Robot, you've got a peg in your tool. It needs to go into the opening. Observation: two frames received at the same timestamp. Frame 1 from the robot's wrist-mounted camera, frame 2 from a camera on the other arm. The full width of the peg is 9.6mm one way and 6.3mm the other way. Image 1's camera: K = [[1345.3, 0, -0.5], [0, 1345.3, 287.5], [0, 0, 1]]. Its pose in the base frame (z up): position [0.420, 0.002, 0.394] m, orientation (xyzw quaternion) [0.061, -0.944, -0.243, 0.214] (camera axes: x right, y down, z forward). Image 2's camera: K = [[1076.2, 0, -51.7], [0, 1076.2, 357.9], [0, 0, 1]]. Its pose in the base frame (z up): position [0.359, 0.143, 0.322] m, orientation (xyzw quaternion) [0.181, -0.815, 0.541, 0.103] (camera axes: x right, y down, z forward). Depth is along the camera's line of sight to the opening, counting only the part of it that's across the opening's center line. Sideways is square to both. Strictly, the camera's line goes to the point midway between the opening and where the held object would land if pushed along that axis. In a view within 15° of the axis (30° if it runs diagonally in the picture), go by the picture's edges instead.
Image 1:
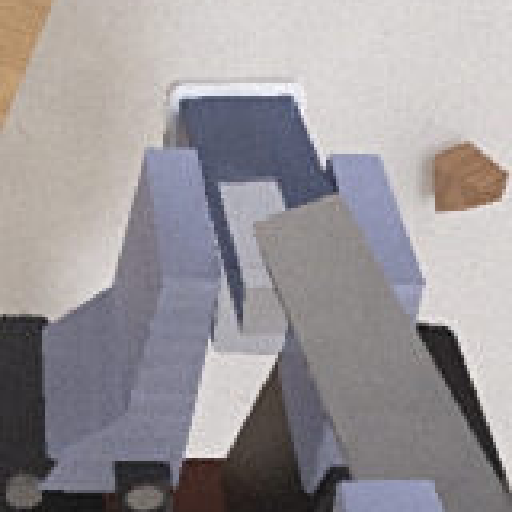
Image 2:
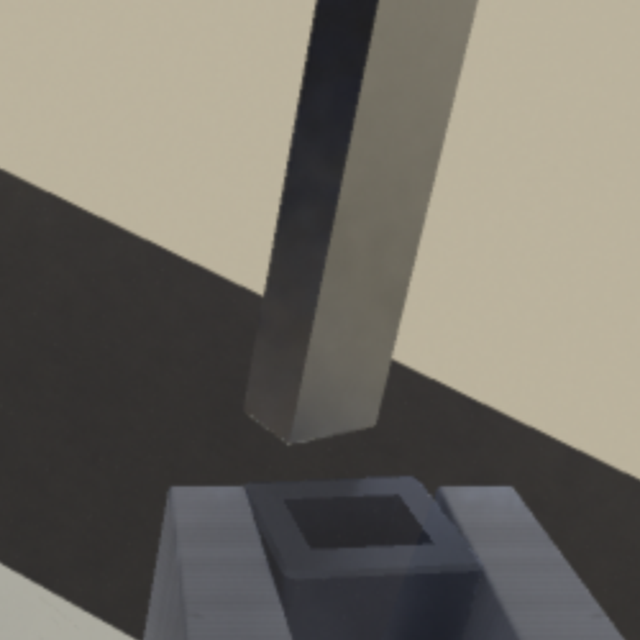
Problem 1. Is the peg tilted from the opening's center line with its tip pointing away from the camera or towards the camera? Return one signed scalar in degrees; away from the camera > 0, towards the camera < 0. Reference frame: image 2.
-3
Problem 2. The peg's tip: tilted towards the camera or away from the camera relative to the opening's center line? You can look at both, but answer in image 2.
Towards
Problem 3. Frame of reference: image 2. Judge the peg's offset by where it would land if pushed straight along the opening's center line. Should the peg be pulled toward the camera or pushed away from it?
pulled
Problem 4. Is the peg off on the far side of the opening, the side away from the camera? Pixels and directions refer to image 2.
Yes
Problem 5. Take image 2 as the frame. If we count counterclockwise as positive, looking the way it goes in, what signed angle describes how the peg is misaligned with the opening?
20°
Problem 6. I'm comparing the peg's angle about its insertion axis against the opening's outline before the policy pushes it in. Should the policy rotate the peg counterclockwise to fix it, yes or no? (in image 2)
No.
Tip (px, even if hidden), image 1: x=300, y=228
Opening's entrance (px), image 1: x=287, y=310
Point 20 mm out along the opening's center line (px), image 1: x=322, y=427
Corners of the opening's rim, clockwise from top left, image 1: x=245, y=287, x=335, y=285, x=328, y=333, x=240, y=335
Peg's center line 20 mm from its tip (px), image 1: x=351, y=335
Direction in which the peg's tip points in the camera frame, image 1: [-0.05, -0.53, 0.85]
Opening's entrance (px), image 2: x=356, y=521
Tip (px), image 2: x=307, y=423
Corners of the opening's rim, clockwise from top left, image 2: x=282, y=499, x=398, y=494, x=434, y=544, x=310, y=549
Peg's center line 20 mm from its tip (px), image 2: x=352, y=209
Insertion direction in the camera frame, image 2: [0.01, 0.88, 0.48]
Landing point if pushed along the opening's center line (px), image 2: x=304, y=440
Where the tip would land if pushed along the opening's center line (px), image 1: x=297, y=220
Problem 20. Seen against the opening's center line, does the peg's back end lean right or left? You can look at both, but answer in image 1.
Right
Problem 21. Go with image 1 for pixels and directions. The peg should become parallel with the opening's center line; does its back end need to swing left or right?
Left
